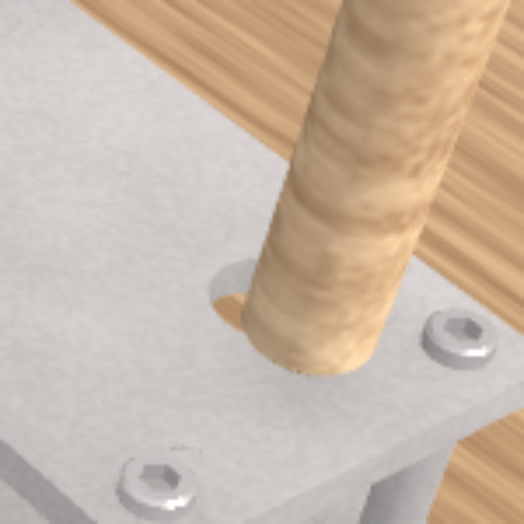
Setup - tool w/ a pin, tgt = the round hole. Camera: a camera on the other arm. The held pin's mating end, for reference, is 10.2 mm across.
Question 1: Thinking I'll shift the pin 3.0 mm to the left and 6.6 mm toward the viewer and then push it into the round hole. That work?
Not yet. That move goes the wrong way. Tilt the pin's tail end 5.3° away from the viewer, pivoting on its leading end. Shift the pin 3.0 mm to the left and 6.6 mm away from the viewer. Then guide it straight in.
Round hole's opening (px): (275, 300)
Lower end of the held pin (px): (307, 332)
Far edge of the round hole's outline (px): (287, 262)
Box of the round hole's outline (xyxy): [208, 258, 341, 343]
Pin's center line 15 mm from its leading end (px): (363, 175)
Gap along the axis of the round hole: 2.7 mm
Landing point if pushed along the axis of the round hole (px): (297, 361)
